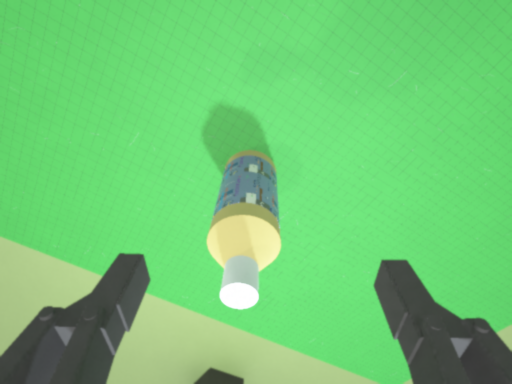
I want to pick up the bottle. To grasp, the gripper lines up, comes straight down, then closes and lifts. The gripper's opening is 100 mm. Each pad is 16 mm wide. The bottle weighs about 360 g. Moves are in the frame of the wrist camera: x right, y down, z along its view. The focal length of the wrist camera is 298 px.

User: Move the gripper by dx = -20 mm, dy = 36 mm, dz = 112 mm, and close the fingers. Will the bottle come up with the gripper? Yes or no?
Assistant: Yes
